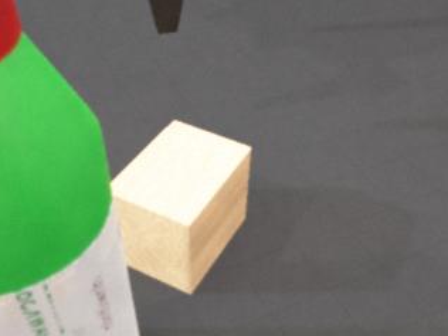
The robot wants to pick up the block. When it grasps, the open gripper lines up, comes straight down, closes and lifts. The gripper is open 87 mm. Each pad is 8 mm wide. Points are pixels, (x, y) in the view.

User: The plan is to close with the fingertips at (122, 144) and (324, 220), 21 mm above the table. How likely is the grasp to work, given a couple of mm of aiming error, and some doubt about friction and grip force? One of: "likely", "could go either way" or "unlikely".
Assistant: likely
